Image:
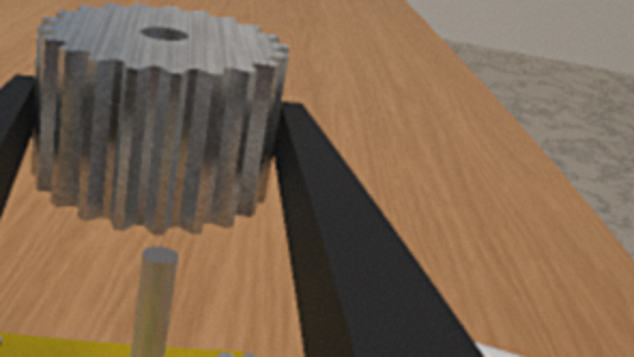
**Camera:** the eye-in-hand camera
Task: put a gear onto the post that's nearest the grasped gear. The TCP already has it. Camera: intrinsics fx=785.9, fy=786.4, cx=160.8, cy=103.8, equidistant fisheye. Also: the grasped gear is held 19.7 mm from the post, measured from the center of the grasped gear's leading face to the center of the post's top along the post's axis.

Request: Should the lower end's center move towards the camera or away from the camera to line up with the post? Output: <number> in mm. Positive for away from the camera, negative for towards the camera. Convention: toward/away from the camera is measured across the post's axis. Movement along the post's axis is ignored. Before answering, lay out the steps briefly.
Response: Lower end at (149, 176), post at (160, 254)
Gap along the axis ≈ 19.7 mm
Pushed straight on, it lands at (136, 283)
Its miss has a component of 31.6 px towards the camera
Scale that way ≈ 2.77 px/mm
Offset = 31.6 / 2.77 = 11.4 mm
Final answer: 11.4
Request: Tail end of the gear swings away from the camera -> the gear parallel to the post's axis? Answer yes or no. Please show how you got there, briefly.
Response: Lower end at (149, 176)
20 mm back along its center line: (162, 54)
If it were straight, that would be at (164, 53)
The difference has a component of 1.6 px towards the camera
At about 1.55 px/mm, that's 1.6 / 1.55 = 1.0 mm
Its tail end leans asin(1.0 / 20) = 3° that way, so its lower end points away from the camera
Final answer: Yes
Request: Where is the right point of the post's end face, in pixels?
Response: (178, 257)
